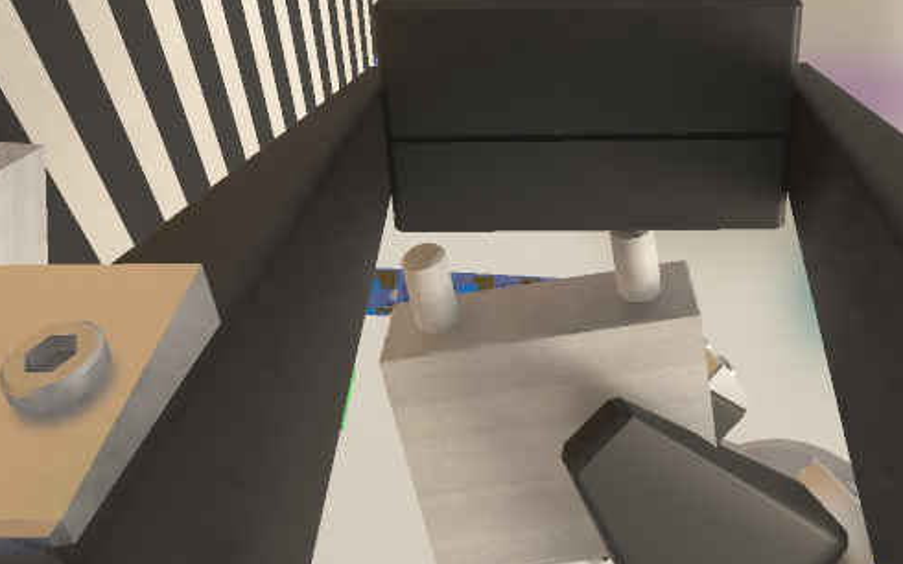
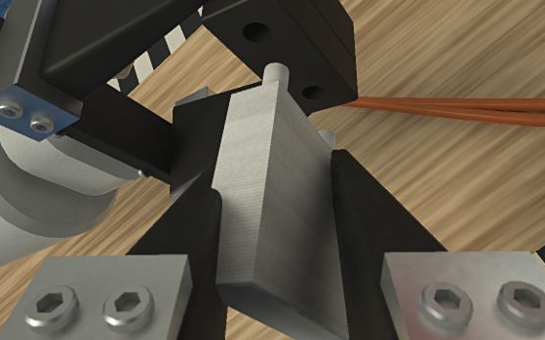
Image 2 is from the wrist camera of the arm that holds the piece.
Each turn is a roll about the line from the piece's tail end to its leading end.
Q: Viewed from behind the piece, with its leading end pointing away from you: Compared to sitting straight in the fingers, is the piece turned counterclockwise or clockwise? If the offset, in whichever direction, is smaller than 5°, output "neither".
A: Counterclockwise

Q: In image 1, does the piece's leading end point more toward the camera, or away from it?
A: Toward

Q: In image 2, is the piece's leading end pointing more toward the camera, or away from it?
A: Away

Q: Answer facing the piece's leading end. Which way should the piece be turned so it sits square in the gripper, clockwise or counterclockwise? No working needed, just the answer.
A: Counterclockwise

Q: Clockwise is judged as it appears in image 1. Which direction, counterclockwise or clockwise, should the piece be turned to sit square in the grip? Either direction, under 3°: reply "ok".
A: Counterclockwise
